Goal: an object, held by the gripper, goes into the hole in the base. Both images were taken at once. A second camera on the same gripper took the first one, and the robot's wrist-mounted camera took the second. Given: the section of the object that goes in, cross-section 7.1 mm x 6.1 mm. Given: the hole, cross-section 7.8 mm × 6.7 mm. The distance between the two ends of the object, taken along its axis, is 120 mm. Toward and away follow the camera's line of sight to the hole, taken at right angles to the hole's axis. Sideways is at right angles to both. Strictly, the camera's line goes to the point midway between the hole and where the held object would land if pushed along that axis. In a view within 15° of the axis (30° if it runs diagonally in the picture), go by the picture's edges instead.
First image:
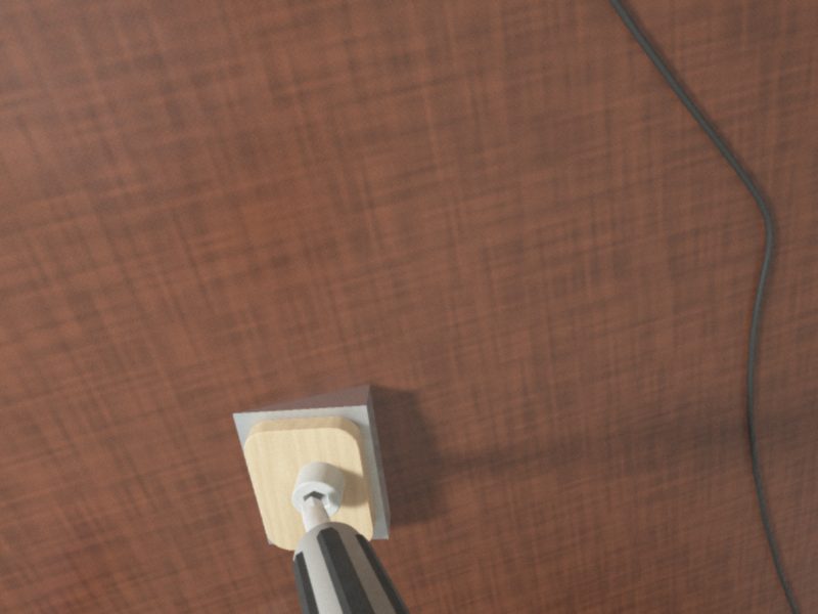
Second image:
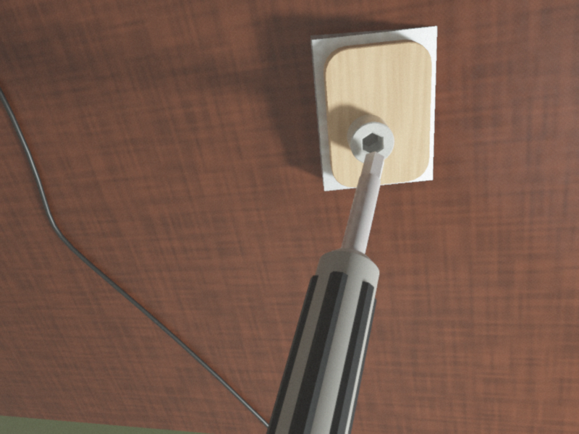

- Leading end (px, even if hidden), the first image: (311, 508)
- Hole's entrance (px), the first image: (316, 501)
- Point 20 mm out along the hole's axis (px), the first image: (304, 552)
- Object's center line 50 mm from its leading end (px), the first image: (334, 569)
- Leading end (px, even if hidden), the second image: (375, 157)
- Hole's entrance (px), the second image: (372, 143)
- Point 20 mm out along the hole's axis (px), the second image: (383, 165)
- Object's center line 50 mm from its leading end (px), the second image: (343, 289)
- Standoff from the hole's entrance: 5.8 mm
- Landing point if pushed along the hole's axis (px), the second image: (372, 152)
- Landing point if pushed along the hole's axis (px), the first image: (315, 494)
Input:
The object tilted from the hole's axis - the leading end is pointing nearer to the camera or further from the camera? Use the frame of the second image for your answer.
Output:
Nearer
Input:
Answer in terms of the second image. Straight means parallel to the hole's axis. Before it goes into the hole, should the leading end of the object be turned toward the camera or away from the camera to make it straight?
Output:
away
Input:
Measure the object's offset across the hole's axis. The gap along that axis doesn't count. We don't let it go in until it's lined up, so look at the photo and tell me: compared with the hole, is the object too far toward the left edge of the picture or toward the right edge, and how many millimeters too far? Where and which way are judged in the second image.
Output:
Toward the left edge, 1.3 mm
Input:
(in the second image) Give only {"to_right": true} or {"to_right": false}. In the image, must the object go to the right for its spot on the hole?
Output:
{"to_right": true}
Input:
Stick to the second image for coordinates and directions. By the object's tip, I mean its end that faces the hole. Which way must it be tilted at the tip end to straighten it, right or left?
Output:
left
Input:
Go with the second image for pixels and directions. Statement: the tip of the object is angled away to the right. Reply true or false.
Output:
true
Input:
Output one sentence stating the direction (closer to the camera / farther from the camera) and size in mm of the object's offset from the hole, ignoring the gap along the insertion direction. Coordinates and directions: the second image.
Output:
The object is 2.6 mm farther from the camera.
